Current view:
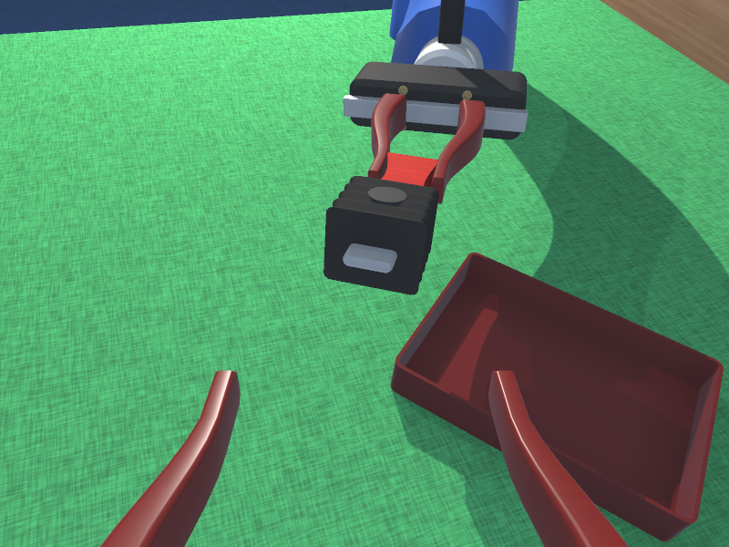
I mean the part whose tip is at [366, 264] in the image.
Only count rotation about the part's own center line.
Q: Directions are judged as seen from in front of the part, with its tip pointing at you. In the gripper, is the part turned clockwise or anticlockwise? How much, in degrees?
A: Clockwise, 3 degrees
